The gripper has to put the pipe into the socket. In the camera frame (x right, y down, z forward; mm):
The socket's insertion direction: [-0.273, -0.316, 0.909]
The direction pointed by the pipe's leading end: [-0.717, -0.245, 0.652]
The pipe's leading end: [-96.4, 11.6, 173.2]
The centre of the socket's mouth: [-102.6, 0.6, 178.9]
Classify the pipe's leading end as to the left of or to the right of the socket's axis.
Right
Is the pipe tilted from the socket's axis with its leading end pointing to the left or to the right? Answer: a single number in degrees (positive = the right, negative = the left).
-30.0
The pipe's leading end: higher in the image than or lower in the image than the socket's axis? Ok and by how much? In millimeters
8.6 mm lower
